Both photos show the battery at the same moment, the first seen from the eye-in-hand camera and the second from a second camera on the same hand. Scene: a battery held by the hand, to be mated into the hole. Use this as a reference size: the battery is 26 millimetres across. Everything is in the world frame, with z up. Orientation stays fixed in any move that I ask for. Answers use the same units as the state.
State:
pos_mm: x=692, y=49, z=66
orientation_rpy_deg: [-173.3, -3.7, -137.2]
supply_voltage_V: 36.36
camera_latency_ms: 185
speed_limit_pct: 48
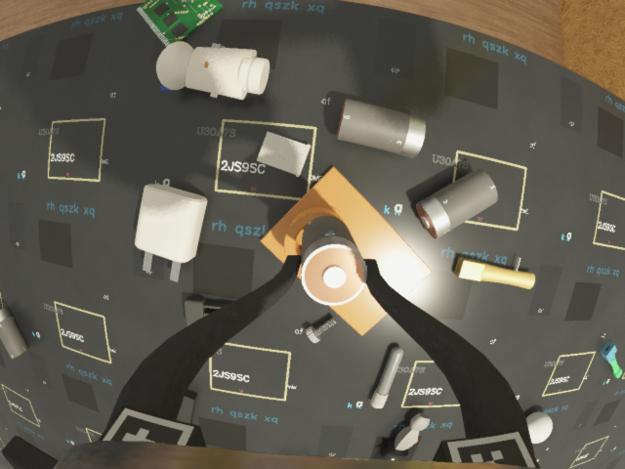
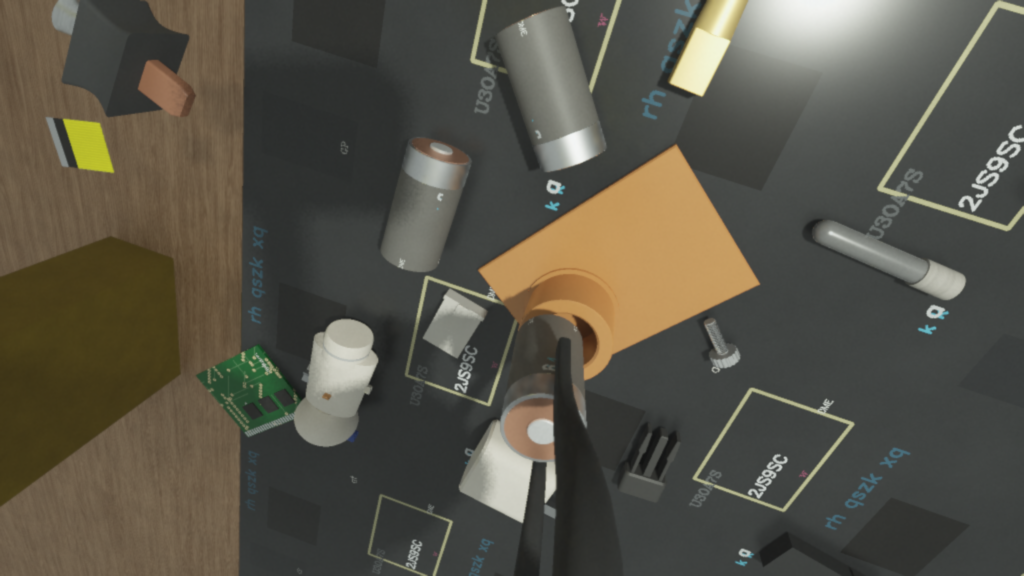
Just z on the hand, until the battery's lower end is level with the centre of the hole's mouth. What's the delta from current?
x=0, y=0, z=-9
